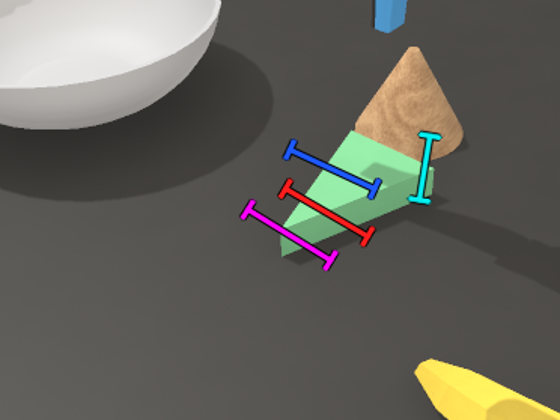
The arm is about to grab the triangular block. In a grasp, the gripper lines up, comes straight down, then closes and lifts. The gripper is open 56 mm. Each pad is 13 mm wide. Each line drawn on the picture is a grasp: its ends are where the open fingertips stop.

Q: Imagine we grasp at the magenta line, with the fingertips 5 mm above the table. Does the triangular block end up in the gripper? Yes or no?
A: Yes
